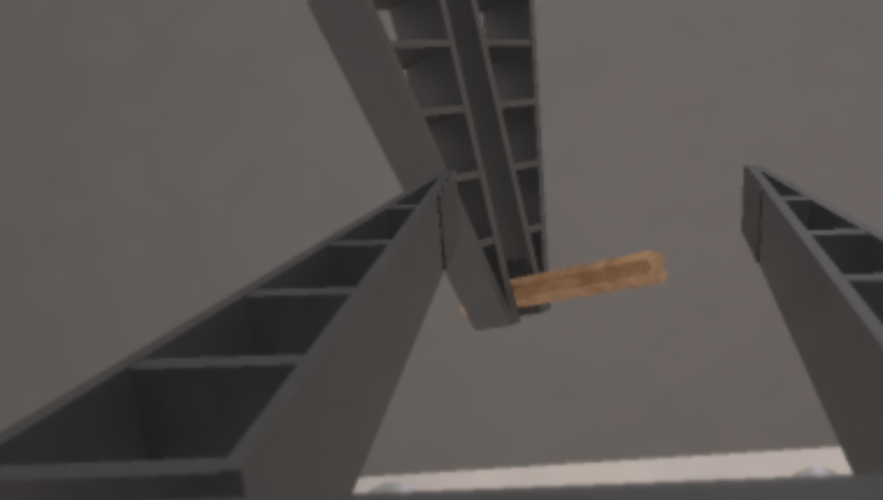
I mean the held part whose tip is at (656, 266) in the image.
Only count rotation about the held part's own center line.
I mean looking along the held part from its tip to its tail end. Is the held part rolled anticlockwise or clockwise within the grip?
anticlockwise
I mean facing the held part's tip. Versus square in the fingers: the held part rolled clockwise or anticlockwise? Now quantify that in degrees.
anticlockwise, 30°
